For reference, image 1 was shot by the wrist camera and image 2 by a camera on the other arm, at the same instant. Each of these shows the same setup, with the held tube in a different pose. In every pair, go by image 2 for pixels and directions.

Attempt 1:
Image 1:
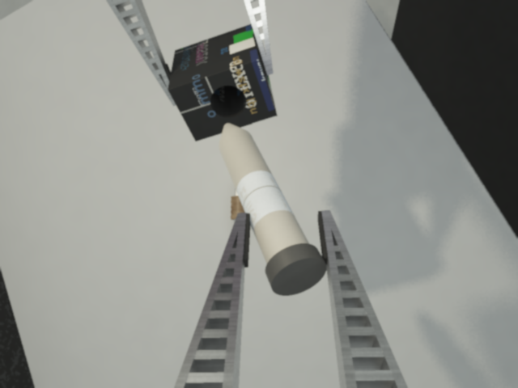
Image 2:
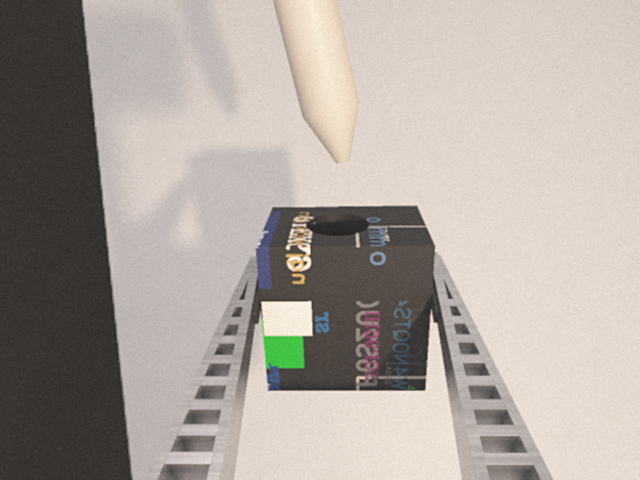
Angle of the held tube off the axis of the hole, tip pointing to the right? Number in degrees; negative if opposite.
+13

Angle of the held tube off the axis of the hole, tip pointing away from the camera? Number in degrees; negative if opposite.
-4

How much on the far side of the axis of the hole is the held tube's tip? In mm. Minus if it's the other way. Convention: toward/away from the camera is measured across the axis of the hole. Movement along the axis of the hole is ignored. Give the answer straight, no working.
+2.9
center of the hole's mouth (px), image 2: (337, 224)
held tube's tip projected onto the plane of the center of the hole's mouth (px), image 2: (343, 221)

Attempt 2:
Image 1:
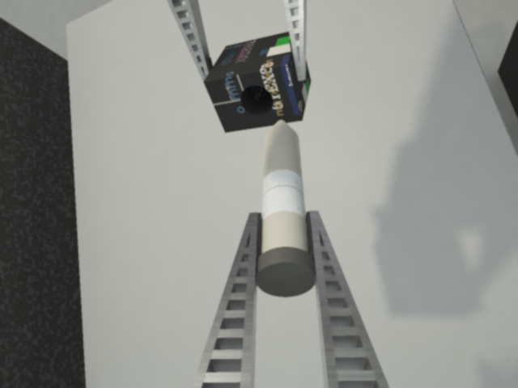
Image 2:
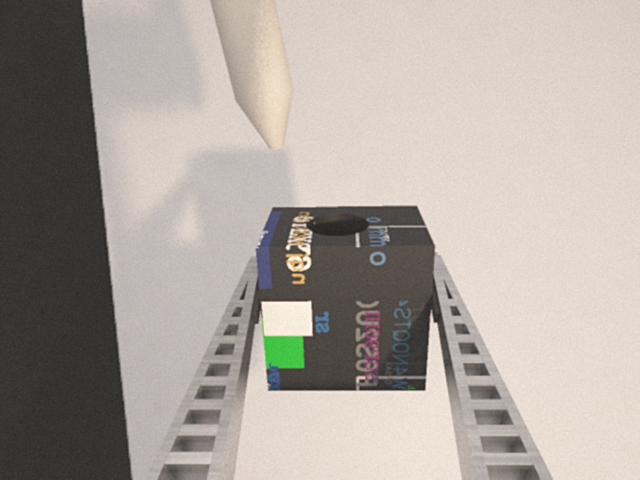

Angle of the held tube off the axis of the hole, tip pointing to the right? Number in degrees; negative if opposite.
+10

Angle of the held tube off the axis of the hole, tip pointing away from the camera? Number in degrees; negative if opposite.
-3

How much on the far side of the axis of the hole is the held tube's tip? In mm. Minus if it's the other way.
+4.5
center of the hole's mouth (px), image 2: (337, 224)
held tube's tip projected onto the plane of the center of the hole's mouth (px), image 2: (281, 221)

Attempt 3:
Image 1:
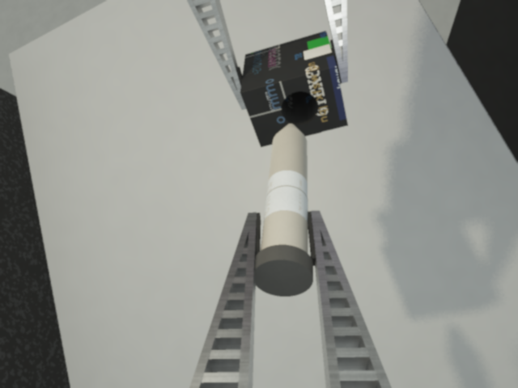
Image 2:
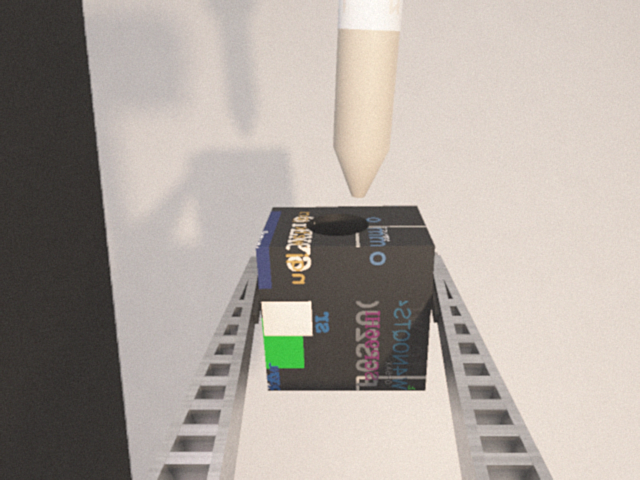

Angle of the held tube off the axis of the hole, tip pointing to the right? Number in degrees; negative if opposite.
-3

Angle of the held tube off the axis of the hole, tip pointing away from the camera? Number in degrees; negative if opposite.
+1

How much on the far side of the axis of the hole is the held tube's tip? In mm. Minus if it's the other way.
+5.4
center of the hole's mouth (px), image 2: (337, 224)
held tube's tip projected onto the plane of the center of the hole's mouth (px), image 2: (358, 218)

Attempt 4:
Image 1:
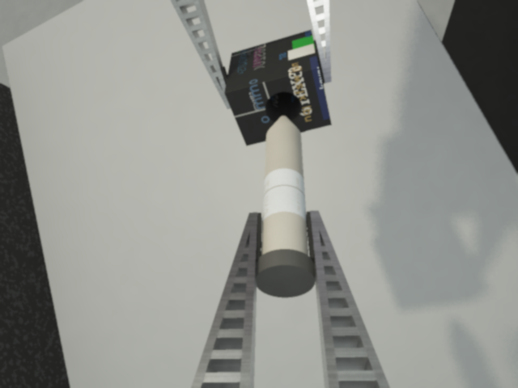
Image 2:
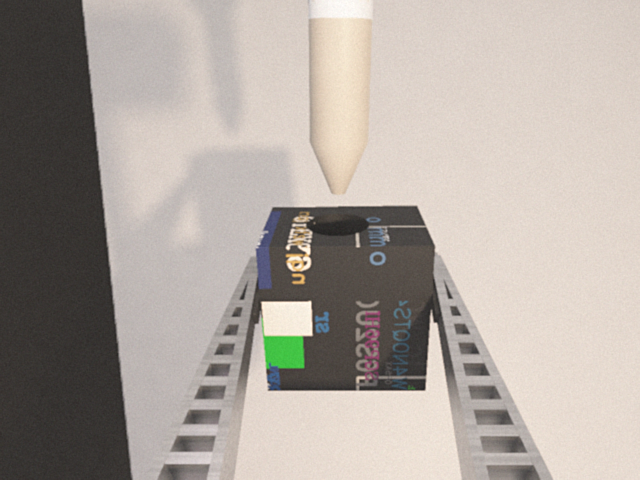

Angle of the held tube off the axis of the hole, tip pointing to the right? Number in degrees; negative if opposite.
-1

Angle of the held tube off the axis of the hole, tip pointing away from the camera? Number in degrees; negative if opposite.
-2

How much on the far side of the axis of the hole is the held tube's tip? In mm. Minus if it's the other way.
+0.3
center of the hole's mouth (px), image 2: (337, 224)
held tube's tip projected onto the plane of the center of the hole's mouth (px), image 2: (338, 223)

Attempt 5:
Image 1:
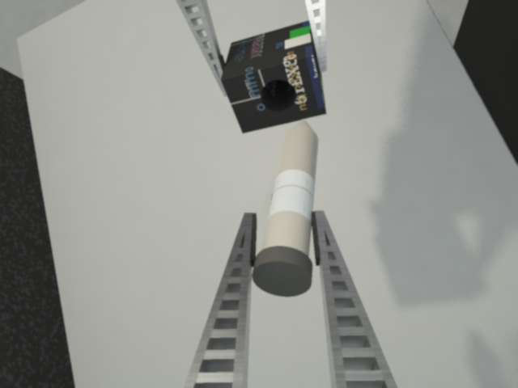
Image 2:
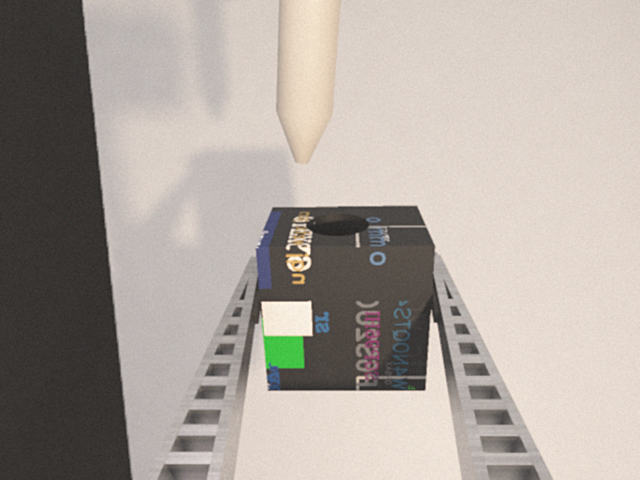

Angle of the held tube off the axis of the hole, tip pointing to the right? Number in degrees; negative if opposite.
-5

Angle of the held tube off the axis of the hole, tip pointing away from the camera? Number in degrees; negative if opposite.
+2

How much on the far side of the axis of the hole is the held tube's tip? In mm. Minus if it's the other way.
+10.6
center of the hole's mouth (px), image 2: (337, 224)
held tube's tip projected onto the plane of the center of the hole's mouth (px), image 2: (304, 214)
